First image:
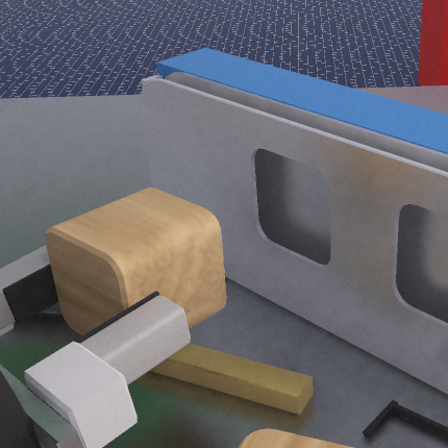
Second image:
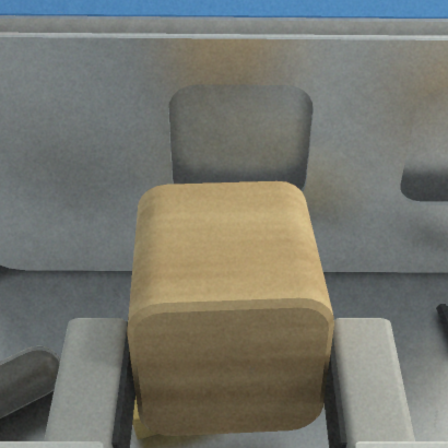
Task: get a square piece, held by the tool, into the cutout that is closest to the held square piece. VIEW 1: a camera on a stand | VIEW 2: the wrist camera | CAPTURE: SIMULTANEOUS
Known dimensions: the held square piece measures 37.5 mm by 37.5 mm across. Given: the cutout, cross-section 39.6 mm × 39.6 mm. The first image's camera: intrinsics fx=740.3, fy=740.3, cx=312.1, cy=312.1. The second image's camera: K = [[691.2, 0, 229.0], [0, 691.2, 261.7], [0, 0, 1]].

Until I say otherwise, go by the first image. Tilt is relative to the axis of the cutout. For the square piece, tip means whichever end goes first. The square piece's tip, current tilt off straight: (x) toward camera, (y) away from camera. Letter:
y
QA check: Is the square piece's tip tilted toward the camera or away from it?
The tip is tilted 3.8° away from the camera.
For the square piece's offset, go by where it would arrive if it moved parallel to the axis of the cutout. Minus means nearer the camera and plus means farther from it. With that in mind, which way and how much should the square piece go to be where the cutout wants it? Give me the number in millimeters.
-3 mm
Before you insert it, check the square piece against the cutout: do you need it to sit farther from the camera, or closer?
Closer
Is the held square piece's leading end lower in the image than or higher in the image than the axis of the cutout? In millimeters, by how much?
Higher, 4 mm
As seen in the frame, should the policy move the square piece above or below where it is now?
Below
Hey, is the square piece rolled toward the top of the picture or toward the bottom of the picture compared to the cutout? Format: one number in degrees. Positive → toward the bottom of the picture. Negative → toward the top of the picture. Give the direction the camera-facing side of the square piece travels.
-0.5
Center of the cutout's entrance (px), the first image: (290, 208)
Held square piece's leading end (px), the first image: (186, 248)
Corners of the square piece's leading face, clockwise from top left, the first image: (146, 185), (220, 215), (227, 310), (158, 276)
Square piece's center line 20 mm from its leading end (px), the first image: (139, 271)
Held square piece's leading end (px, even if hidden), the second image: (222, 247)
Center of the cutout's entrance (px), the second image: (240, 148)
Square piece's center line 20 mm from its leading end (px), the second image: (226, 305)
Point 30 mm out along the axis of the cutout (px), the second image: (241, 213)
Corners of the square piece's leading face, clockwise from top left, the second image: (141, 186), (301, 181), (292, 299), (152, 304)
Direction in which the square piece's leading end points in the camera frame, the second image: [-0.05, -0.64, 0.77]
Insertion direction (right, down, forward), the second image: [0.00, -0.67, 0.74]
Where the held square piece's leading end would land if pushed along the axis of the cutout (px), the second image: (223, 143)
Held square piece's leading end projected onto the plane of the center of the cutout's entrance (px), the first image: (280, 200)
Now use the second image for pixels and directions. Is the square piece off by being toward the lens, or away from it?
Toward the lens, 2 mm.
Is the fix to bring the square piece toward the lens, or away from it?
Away from the lens, 2 mm.
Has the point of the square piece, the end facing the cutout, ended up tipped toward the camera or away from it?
Away from it
